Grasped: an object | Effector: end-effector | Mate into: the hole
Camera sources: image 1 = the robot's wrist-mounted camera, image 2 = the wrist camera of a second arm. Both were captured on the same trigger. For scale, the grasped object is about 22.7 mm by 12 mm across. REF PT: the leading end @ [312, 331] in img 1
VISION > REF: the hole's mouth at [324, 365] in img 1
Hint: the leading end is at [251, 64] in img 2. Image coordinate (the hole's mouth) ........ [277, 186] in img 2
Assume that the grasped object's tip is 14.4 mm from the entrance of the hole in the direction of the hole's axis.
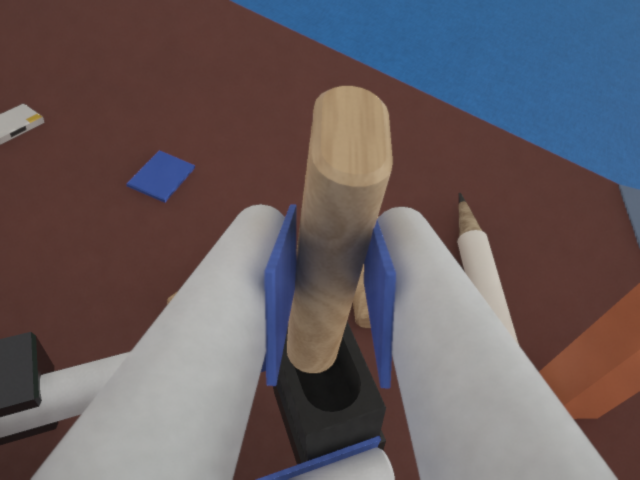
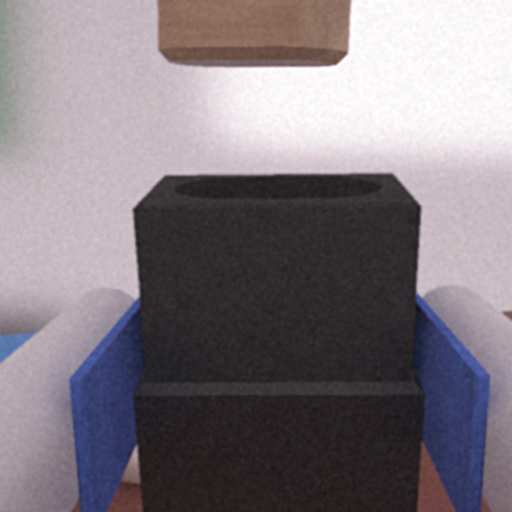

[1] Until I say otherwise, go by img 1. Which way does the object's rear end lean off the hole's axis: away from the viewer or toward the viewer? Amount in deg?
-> 0.4° toward
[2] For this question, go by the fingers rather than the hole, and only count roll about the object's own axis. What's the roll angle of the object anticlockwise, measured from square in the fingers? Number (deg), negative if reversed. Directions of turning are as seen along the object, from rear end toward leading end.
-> 0.0
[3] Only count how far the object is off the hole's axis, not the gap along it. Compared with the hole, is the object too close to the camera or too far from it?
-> Too far
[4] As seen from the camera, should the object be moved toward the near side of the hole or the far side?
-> near
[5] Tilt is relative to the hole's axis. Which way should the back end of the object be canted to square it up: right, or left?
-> It should be canted left.
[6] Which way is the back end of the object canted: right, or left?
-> It's canted right.
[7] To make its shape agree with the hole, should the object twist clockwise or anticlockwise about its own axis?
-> Anticlockwise
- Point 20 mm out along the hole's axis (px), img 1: [324, 327]
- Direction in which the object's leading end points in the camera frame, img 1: [-0.11, 0.61, 0.78]
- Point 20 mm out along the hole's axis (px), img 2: [275, 11]
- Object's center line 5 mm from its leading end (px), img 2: [252, 17]
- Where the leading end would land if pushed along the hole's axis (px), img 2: [254, 190]
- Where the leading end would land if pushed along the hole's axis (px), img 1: [313, 358]
